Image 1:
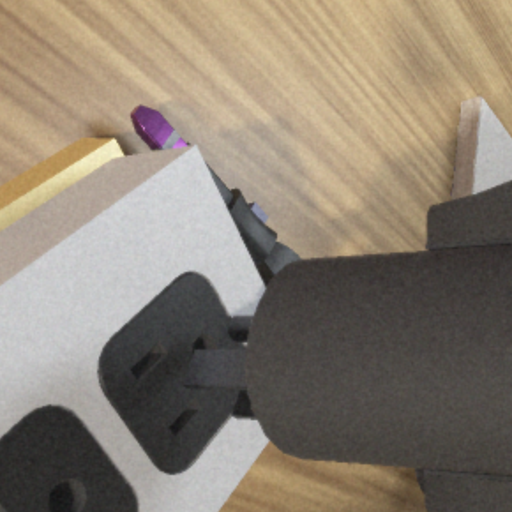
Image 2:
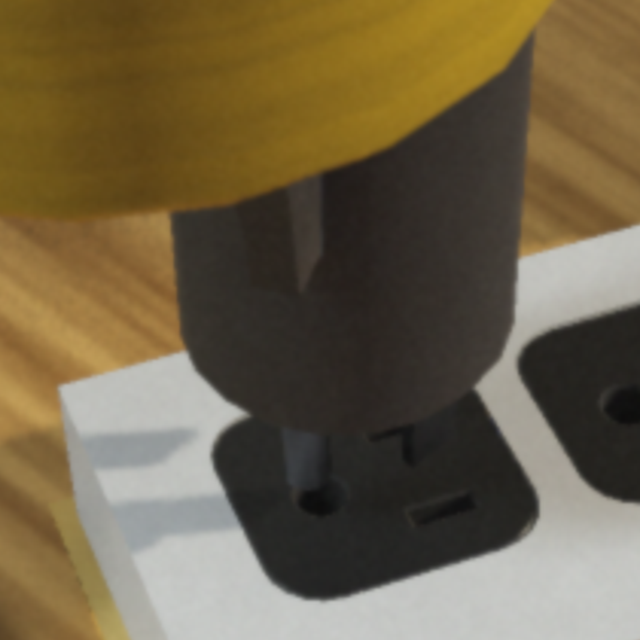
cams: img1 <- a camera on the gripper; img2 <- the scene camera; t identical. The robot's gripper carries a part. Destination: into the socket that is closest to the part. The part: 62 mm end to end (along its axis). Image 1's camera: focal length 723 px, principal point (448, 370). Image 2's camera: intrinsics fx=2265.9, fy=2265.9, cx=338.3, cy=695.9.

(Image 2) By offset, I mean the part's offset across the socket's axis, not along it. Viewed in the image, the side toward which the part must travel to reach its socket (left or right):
Right

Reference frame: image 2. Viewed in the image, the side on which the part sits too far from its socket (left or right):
Left

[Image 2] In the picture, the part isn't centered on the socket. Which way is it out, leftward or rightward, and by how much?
Leftward, 2.6 mm

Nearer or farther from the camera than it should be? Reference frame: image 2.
nearer

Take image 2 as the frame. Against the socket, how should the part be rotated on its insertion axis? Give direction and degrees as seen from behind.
Clockwise 25°

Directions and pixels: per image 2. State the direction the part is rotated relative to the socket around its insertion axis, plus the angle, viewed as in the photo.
counterclockwise, 25°

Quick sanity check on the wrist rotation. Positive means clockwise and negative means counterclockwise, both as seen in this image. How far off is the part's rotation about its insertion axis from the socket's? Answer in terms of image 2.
-25°
